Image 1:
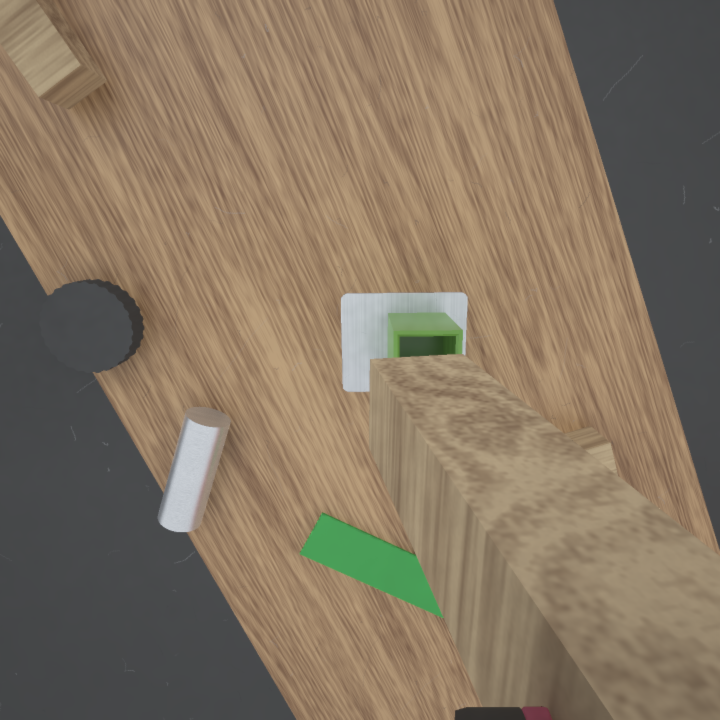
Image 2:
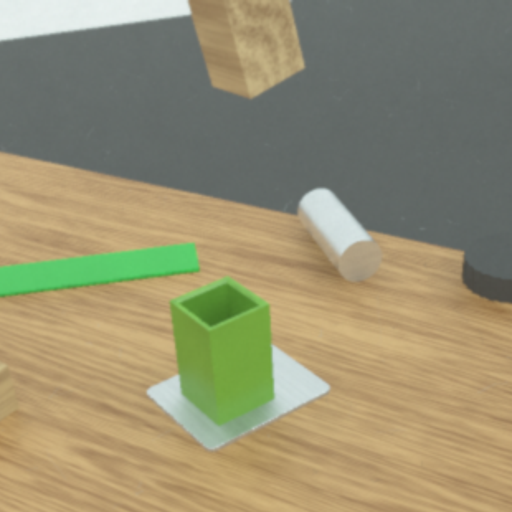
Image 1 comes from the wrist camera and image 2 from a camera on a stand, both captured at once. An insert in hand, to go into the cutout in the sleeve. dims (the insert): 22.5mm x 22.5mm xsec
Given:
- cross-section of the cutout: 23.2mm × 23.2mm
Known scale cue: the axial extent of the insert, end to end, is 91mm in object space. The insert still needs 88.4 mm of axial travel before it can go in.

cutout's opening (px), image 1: (427, 364)
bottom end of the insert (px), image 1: (415, 401)
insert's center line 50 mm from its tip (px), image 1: (513, 531)
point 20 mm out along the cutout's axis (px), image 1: (434, 377)
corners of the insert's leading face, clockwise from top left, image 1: (369, 358), (462, 353), (456, 439), (368, 447)
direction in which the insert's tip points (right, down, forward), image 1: [-0.19, -0.31, 0.93]
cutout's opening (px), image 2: (218, 302)
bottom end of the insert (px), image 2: (257, 77)
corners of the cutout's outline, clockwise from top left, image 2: (178, 300), (226, 280), (260, 303), (211, 325)
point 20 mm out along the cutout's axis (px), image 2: (214, 257)
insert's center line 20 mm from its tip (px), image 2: (242, 17)
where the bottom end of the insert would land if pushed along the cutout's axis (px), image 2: (269, 303)
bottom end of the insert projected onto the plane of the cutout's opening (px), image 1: (393, 330)
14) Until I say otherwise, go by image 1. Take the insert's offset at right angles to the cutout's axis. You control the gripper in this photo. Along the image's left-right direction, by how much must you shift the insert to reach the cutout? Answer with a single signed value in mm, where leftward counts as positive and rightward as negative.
-14.5 mm
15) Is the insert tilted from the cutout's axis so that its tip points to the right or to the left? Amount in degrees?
left, 11 degrees
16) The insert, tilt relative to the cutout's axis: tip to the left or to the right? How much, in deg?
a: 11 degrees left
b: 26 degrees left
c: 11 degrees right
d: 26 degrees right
a
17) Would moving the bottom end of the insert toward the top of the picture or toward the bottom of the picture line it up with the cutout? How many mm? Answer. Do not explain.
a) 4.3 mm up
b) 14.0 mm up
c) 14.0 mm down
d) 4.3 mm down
c
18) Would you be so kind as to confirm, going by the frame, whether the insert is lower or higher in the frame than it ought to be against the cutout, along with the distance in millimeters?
Higher, 14.0 mm
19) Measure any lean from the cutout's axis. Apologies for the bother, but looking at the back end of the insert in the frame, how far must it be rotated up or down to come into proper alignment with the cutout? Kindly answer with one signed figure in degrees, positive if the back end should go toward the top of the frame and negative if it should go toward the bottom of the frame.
+4°
